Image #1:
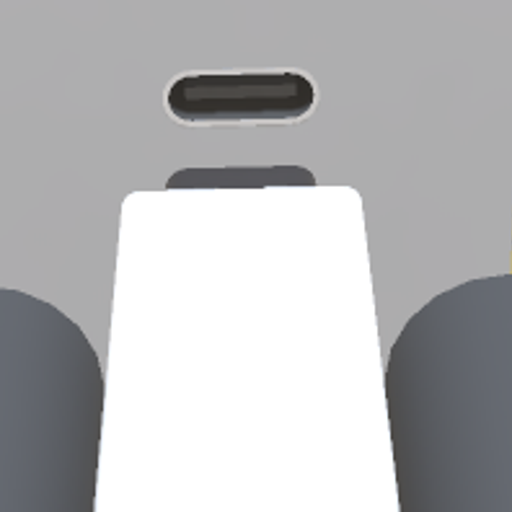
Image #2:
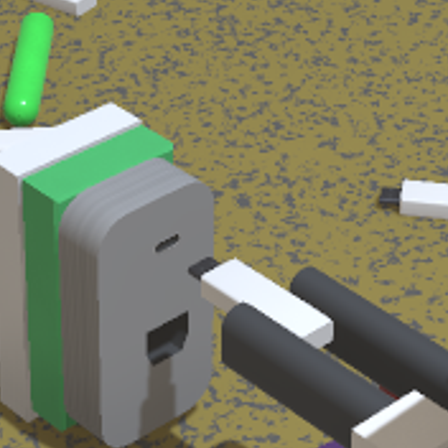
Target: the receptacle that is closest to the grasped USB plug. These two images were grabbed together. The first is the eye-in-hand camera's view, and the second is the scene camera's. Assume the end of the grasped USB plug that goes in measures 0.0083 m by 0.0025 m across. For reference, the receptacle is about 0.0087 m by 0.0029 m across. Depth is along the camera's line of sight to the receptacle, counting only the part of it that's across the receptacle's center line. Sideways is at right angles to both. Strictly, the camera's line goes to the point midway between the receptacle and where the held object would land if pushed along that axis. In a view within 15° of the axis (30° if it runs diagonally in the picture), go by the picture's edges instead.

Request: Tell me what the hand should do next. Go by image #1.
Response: It's lined up and straight, so slide it straight in.
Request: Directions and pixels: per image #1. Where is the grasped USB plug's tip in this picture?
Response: [240, 186]
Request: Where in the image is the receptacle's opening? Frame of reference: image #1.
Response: [240, 96]
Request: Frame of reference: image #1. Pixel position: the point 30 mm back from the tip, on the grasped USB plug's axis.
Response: [245, 473]
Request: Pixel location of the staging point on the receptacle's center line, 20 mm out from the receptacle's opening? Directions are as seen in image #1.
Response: [243, 243]
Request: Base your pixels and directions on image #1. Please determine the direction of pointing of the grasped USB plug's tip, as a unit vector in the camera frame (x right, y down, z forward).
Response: [0.06, -0.54, 0.84]
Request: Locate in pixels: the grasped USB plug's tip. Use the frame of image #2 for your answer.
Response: [199, 264]
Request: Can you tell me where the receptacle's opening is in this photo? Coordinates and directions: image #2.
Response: [167, 243]
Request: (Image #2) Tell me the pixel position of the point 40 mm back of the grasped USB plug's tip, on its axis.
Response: [308, 335]
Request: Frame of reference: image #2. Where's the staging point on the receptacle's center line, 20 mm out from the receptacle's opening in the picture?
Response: [219, 276]
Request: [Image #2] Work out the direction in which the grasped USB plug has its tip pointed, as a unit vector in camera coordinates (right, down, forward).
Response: [-0.69, -0.36, 0.63]
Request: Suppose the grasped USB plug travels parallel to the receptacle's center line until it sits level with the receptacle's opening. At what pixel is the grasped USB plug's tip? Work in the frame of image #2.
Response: [166, 244]
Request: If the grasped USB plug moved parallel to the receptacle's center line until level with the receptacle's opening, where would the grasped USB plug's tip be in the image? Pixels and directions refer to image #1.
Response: [239, 99]
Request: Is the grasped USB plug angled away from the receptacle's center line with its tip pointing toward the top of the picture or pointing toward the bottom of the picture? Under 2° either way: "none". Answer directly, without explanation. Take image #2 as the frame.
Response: none
